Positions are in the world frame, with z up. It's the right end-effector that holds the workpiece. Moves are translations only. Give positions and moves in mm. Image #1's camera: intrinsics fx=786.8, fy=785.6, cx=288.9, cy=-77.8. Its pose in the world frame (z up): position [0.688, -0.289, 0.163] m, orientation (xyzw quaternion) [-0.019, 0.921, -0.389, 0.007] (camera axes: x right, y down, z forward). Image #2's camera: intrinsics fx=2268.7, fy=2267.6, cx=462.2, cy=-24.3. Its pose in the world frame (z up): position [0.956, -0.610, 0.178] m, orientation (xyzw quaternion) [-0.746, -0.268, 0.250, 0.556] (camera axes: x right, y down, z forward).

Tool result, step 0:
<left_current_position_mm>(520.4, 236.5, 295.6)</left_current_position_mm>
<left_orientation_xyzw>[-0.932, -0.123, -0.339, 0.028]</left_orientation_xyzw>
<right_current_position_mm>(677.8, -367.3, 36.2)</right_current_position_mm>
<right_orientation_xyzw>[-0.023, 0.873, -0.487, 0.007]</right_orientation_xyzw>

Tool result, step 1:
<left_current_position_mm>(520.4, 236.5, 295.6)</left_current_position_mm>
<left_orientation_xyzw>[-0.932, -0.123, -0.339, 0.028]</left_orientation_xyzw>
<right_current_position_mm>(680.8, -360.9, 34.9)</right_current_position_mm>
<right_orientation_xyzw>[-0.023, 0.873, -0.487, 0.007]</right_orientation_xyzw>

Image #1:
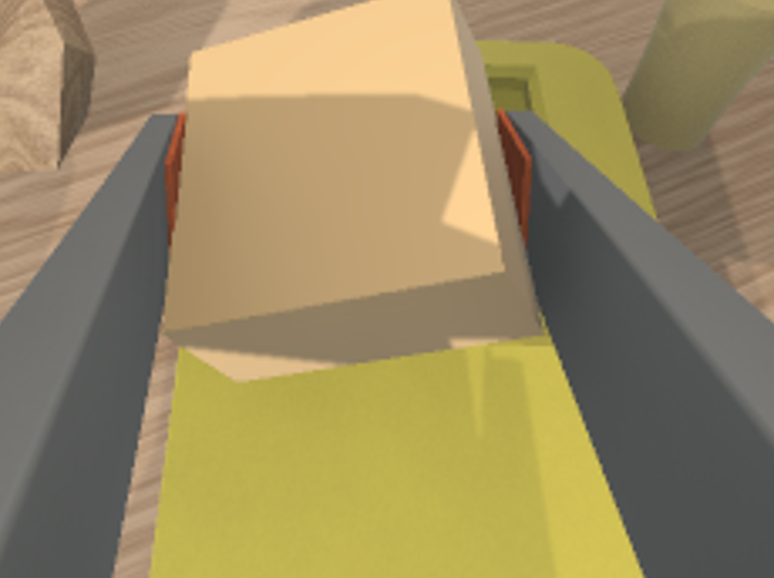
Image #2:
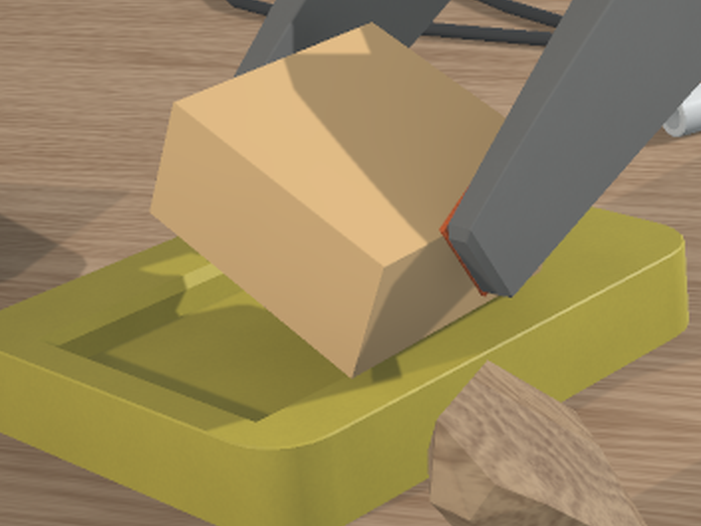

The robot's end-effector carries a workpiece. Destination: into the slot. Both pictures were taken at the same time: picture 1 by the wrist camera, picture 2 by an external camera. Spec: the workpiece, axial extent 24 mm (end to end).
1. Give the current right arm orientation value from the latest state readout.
[-0.023, 0.873, -0.487, 0.007]
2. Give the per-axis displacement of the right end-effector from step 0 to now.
(3.0, 6.4, -1.3)
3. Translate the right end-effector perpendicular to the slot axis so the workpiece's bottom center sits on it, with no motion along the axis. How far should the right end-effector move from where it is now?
(-10.4, -11.6, 0.0)
